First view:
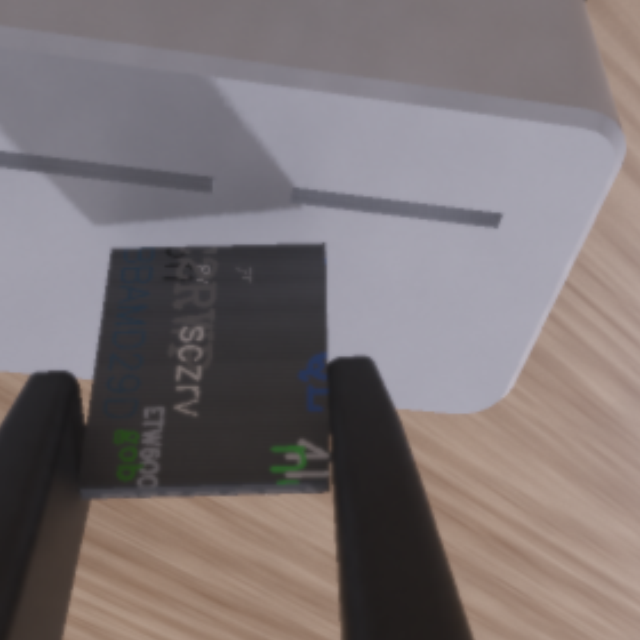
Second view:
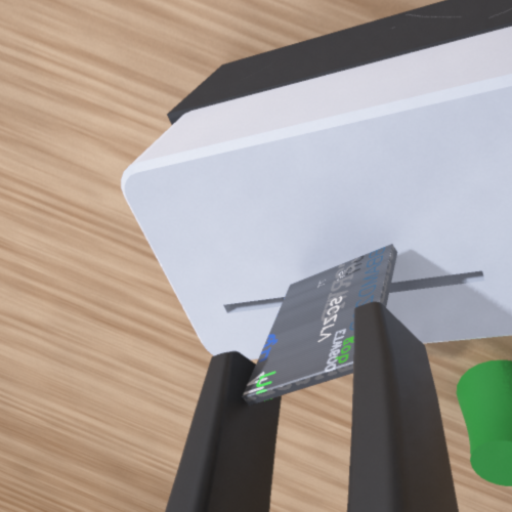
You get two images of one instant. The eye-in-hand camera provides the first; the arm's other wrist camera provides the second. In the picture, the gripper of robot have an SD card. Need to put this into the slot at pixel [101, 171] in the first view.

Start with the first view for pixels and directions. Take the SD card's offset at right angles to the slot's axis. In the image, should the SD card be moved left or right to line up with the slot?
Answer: Left
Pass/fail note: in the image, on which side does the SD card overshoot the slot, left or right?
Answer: Right
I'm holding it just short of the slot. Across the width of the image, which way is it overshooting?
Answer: To the right.
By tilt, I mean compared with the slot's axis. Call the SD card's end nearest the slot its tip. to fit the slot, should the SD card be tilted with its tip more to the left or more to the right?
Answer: left
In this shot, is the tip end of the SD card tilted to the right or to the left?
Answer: It's tilted to the right.
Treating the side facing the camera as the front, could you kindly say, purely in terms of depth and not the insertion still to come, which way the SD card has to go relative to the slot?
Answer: Toward the front
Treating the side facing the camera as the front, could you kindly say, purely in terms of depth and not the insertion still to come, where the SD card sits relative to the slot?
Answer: Behind it
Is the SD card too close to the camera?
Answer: No.
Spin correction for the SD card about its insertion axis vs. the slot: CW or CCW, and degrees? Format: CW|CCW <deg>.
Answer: CW 13
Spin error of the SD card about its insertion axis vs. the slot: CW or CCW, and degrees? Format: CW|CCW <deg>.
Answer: CCW 13
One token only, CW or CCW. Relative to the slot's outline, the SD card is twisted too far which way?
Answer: CCW
